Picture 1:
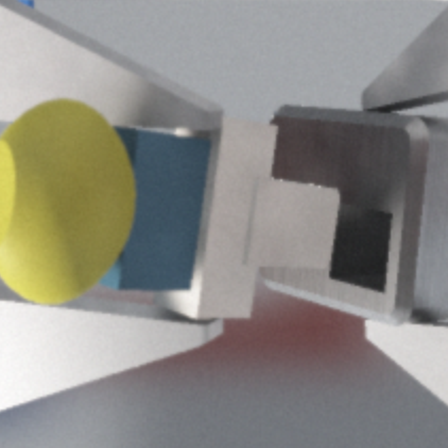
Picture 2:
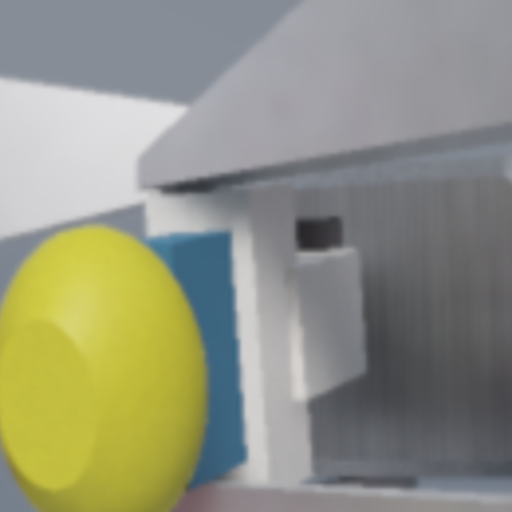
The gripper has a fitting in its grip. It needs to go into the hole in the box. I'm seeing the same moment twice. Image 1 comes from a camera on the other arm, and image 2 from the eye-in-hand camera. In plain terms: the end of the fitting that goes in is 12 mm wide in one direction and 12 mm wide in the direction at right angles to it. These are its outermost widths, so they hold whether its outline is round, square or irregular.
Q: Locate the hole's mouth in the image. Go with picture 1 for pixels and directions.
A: (359, 247)
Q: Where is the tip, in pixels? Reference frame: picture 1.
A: (312, 223)
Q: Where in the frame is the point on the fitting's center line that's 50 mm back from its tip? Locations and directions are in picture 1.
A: (22, 199)
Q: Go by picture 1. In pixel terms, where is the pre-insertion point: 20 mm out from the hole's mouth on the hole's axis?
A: (261, 252)
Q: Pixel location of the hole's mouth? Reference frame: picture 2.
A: (286, 279)
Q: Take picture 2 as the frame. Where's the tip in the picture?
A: (312, 309)
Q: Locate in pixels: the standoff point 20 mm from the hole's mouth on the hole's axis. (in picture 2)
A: (212, 285)
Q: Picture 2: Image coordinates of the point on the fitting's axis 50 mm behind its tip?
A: (68, 397)
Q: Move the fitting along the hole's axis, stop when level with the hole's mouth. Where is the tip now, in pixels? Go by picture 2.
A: (332, 307)
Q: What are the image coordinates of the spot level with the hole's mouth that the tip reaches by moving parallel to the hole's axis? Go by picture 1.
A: (339, 222)
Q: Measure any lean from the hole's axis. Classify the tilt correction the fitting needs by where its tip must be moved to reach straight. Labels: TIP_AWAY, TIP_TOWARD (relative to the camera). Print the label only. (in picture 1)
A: TIP_TOWARD
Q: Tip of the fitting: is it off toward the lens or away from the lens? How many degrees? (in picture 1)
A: Away from the lens, 3°
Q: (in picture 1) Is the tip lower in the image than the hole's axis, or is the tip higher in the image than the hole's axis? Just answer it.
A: Higher
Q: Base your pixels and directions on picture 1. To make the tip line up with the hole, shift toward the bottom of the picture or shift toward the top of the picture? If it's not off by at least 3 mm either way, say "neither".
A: Down
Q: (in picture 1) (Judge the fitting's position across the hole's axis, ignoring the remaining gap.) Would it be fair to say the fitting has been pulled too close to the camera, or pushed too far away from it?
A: pushed
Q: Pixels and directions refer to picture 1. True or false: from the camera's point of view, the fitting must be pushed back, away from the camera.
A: False
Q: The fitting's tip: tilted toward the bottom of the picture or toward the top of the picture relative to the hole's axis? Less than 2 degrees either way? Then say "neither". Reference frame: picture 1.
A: Down
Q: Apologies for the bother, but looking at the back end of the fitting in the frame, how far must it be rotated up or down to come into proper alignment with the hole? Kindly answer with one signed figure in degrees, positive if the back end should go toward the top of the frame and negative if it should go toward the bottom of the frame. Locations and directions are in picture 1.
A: -5°
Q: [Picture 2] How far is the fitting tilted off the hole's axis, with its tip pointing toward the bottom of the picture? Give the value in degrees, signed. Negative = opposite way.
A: -5
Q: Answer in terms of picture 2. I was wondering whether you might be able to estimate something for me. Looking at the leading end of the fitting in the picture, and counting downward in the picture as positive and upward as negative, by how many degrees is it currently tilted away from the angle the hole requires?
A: -5°
